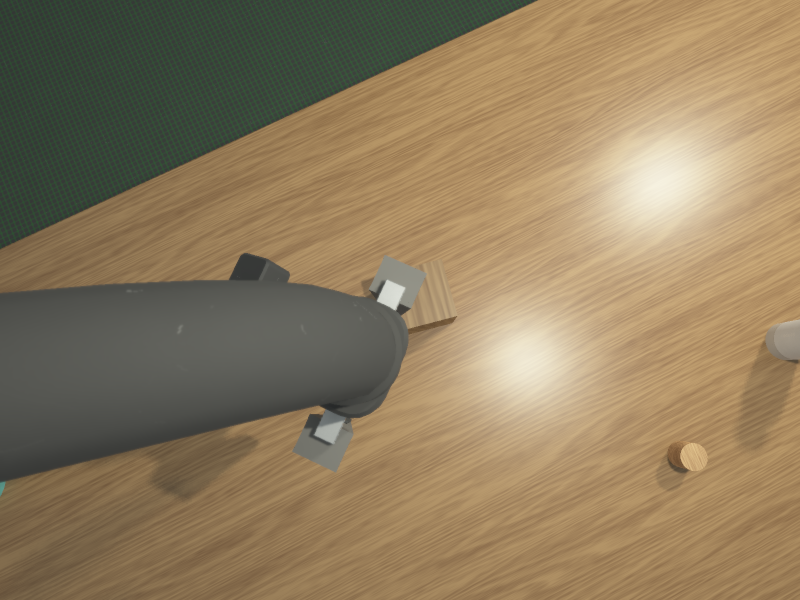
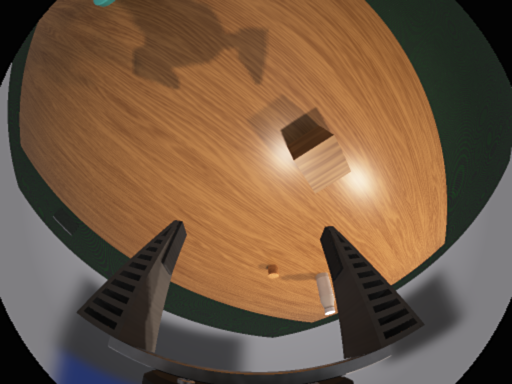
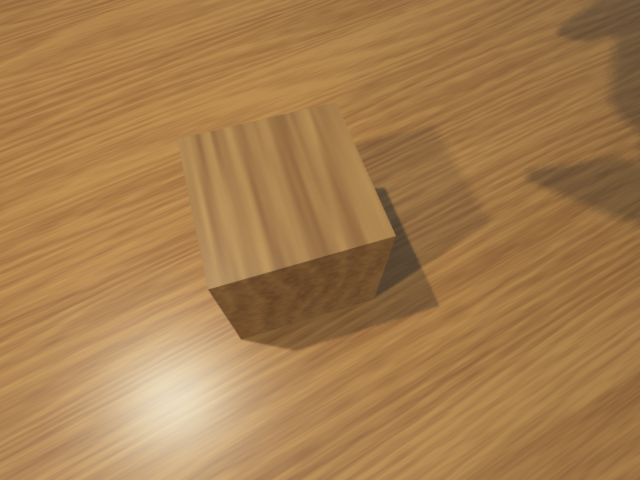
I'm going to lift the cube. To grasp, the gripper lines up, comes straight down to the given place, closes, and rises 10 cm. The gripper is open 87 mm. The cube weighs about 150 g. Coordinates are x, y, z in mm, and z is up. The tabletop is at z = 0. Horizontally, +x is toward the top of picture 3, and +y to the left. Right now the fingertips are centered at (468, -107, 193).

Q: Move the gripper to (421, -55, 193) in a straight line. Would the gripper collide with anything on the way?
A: No.
